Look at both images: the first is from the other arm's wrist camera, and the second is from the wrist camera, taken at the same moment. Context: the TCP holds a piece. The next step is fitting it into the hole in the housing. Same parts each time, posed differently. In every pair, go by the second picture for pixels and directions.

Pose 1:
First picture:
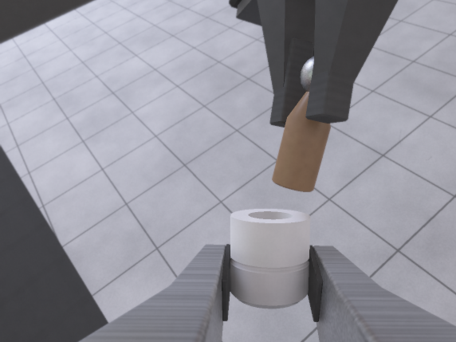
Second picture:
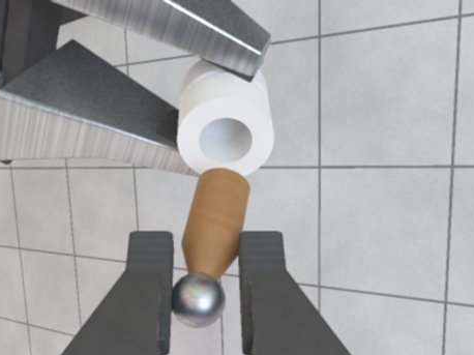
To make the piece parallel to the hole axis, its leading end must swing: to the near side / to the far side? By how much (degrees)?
Far side, 9 degrees
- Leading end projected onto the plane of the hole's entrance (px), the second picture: (223, 164)
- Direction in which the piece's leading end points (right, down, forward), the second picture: [0.19, -0.80, 0.58]
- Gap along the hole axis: 9 mm

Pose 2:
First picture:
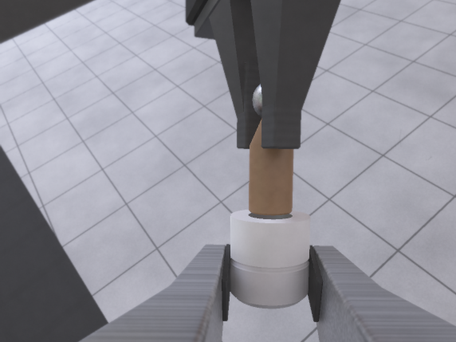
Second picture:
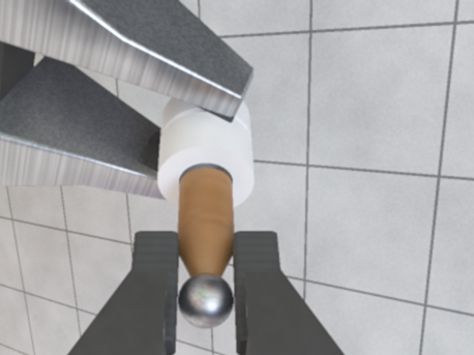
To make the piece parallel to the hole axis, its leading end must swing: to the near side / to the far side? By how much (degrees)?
0 degrees
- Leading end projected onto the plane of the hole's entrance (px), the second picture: (205, 182)
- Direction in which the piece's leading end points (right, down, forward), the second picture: [0.00, -0.80, 0.60]
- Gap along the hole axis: 1 mm

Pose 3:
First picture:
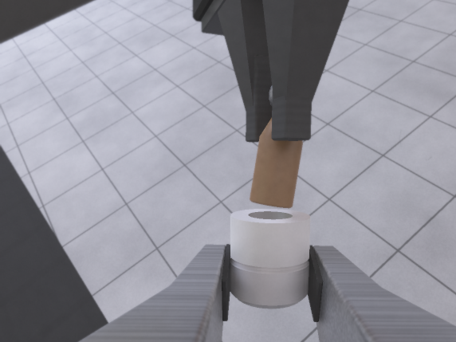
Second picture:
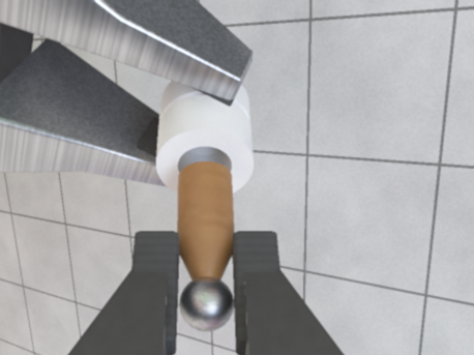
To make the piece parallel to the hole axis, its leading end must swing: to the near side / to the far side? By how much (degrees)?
Far side, 9 degrees
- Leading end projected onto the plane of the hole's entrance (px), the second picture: (205, 166)
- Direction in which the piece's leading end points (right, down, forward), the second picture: [-0.01, -0.89, 0.46]
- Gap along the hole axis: 3 mm

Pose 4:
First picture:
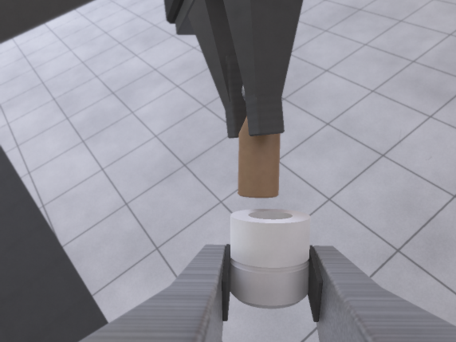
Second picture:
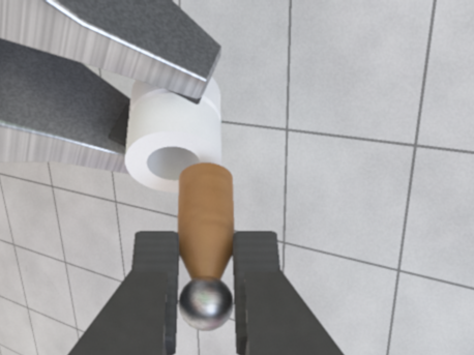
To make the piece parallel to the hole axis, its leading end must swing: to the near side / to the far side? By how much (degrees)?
Far side, 1 degree
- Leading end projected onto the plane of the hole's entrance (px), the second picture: (205, 161)
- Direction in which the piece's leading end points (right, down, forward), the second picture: [0.00, -0.87, 0.49]
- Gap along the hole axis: 5 mm
